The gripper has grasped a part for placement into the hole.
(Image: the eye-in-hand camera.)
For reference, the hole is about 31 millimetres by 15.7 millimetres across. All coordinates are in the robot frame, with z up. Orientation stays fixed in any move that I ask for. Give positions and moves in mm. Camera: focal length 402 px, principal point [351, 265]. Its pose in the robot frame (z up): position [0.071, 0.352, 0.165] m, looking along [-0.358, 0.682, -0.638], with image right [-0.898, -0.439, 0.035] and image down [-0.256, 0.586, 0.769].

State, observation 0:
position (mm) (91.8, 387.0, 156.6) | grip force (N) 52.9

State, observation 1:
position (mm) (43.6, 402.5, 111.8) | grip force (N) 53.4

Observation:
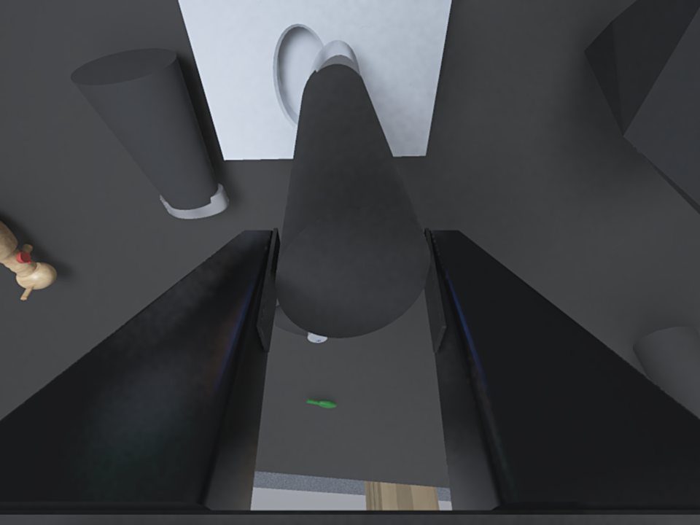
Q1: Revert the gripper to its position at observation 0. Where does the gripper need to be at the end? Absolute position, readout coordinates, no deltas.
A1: (91.8, 387.0, 156.6)
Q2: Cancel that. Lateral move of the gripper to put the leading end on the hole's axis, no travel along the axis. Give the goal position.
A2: (51.4, 406.3, 111.8)
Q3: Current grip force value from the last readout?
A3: 53.4 N
